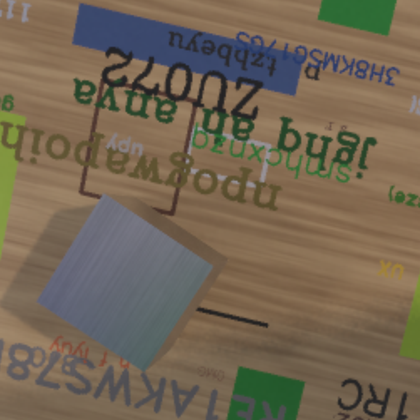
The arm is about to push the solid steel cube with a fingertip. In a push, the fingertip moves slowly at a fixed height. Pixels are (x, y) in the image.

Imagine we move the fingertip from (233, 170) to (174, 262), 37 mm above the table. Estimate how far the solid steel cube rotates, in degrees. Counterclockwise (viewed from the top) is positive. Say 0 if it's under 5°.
-16

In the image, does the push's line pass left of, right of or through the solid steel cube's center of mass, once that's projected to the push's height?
Right of it

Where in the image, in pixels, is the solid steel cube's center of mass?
(139, 278)

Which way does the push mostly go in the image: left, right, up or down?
down
